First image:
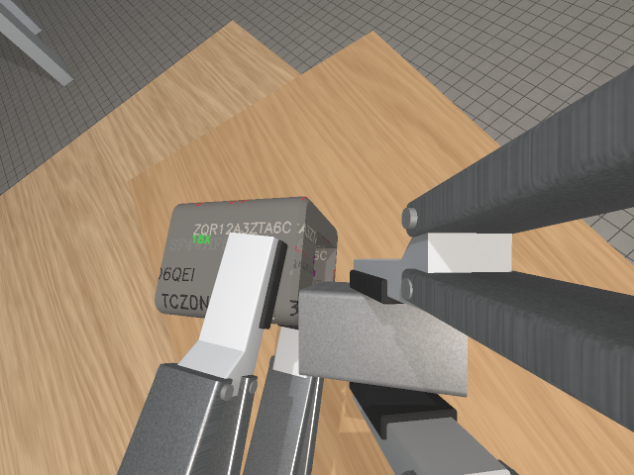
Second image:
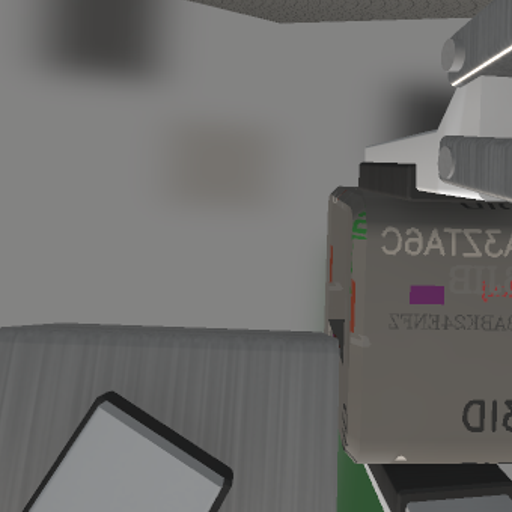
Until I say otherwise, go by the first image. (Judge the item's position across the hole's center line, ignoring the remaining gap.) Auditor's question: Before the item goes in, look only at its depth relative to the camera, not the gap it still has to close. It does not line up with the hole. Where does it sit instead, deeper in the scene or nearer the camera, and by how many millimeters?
Nearer the camera, 24.5 mm
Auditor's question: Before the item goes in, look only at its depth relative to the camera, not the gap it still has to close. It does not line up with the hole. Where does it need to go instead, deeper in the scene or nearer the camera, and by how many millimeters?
Deeper in the scene, 24.5 mm
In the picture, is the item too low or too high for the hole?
It's too low in the picture.
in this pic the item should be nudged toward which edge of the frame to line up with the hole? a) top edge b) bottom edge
a
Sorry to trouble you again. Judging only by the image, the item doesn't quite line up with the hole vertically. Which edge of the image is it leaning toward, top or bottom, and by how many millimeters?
Bottom, 22.1 mm
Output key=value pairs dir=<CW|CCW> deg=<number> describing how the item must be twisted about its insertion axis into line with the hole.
dir=CW deg=16
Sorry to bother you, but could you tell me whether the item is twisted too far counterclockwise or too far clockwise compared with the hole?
Counterclockwise
